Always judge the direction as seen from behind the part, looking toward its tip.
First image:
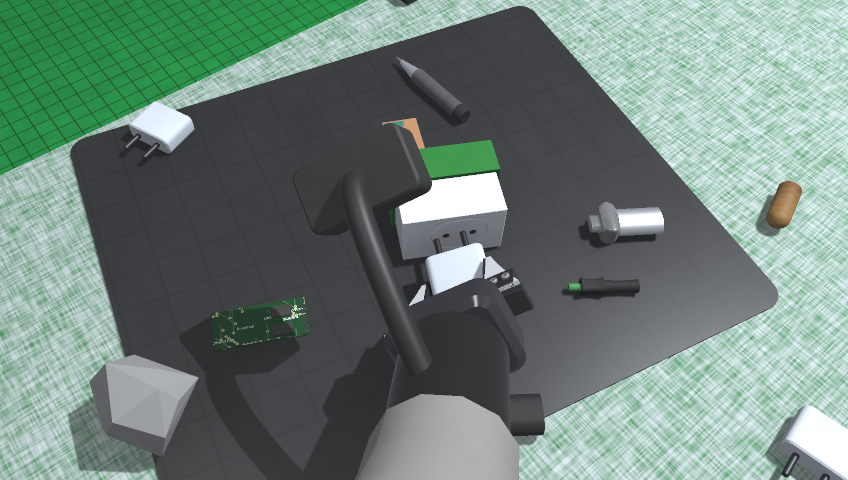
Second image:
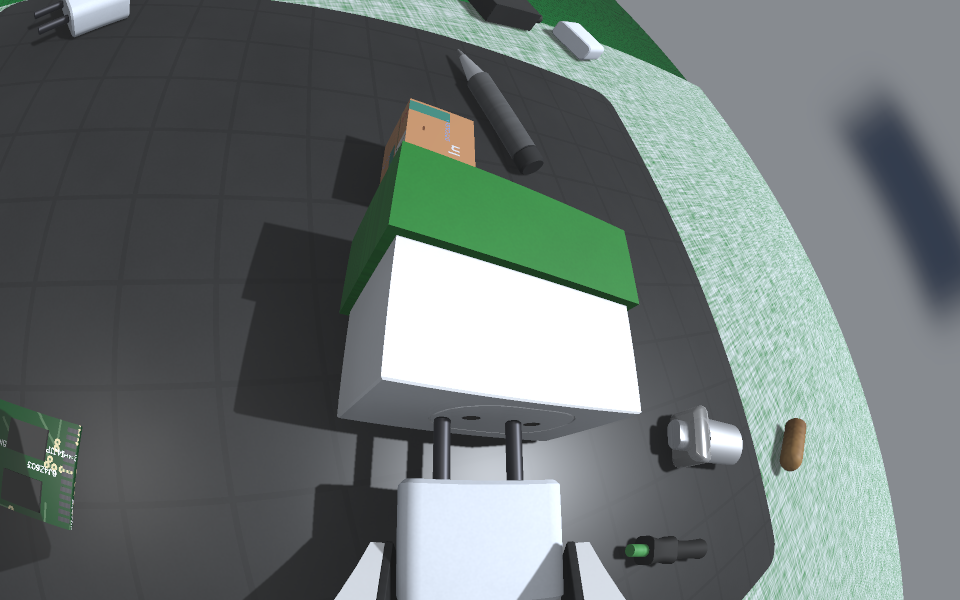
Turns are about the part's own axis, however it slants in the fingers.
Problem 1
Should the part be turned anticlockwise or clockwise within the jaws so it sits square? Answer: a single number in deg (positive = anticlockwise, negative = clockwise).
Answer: 14

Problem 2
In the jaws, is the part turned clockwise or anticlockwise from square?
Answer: Clockwise
